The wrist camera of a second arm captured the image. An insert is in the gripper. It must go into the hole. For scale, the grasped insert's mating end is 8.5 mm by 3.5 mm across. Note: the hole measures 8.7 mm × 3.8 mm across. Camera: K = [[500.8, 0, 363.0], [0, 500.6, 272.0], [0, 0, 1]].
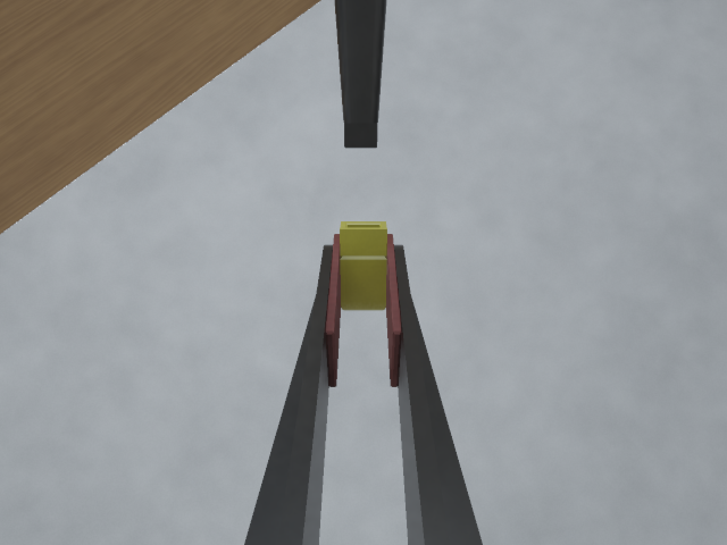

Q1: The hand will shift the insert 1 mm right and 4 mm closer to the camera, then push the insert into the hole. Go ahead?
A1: Yes. It's already straight, so go ahead.
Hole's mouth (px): (363, 225)
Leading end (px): (361, 147)
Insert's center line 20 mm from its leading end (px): (360, 64)
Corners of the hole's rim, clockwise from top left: (347, 223), (379, 223), (380, 227), (346, 227)
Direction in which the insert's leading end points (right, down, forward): [0.00, 0.93, 0.37]
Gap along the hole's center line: 20 mm
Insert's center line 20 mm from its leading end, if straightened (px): (360, 64)
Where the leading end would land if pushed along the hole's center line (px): (361, 221)
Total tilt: 0°
